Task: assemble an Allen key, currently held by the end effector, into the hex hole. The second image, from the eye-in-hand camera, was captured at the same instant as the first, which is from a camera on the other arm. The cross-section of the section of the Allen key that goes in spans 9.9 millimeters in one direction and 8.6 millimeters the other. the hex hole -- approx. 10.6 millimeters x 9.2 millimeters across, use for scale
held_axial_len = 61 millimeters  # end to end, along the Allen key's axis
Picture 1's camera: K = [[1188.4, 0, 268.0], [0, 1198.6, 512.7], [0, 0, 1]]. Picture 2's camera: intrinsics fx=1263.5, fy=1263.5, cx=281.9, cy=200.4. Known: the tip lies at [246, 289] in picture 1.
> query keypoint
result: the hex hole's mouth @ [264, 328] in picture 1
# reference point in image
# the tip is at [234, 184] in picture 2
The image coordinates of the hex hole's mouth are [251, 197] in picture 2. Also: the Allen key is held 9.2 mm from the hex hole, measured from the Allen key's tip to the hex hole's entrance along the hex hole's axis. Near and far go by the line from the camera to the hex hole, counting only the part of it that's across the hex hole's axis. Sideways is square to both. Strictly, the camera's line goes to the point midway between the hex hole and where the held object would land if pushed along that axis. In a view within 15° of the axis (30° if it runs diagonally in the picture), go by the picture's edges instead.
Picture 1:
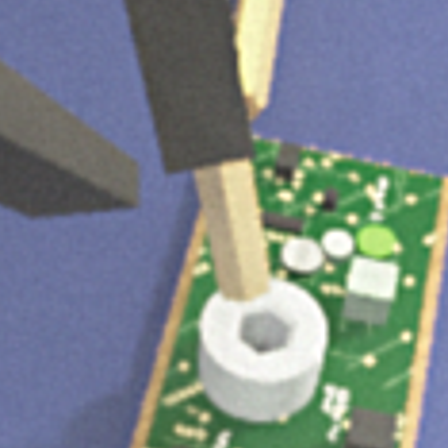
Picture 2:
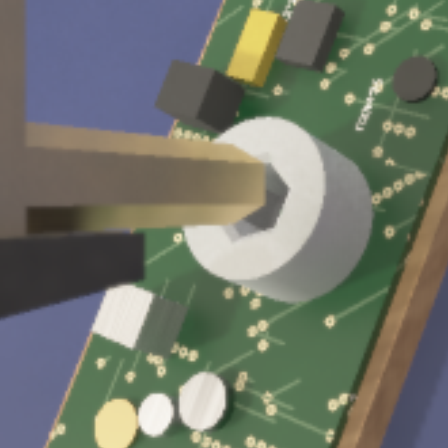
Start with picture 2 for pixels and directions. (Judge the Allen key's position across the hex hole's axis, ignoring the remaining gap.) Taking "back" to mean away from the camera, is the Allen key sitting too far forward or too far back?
too far forward
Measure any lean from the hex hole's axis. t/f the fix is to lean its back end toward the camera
false
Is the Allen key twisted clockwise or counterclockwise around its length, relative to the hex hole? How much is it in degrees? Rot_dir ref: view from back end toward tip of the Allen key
Counterclockwise, 16°
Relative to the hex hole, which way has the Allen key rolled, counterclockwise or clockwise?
Counterclockwise
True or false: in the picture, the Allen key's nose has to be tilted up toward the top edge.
False
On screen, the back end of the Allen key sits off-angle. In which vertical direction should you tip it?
Up
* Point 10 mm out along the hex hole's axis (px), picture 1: [269, 292]
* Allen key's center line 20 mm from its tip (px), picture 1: [225, 185]
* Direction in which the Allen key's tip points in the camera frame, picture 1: [0.15, 0.69, 0.71]
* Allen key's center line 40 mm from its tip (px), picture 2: [66, 178]
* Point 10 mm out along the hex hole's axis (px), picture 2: [207, 174]
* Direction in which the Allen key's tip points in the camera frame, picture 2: [0.36, 0.00, 0.93]
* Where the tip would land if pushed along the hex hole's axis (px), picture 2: [274, 205]
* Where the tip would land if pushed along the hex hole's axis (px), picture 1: [242, 322]
